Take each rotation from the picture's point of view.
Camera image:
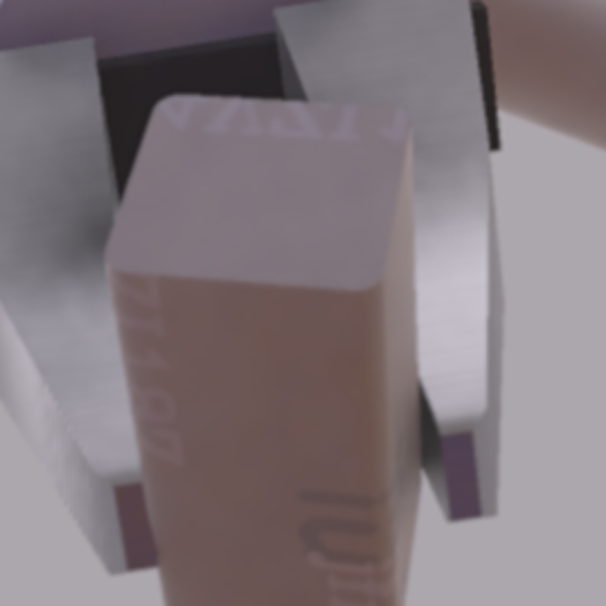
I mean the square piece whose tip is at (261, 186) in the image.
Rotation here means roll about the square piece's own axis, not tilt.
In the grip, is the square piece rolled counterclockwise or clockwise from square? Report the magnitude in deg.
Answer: clockwise, 19 degrees
